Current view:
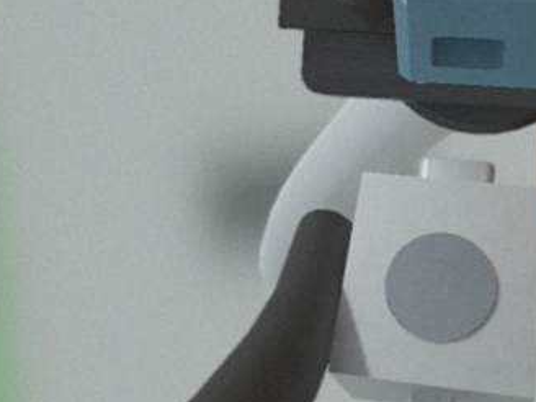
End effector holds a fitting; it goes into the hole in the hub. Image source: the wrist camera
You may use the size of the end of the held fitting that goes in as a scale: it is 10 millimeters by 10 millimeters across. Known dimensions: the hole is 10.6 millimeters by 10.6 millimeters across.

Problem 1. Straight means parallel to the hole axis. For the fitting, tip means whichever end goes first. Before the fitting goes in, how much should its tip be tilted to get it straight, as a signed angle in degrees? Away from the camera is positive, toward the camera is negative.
-3°
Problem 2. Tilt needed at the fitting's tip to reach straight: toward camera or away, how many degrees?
Toward, 3°
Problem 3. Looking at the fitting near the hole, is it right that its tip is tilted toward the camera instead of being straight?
No
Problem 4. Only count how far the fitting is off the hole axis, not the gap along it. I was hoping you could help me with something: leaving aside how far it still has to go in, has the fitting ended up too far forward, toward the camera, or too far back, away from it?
forward
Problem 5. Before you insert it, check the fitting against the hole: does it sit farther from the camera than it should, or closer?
Closer
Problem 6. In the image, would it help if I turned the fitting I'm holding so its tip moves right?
No
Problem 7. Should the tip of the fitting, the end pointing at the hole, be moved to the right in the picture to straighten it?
No
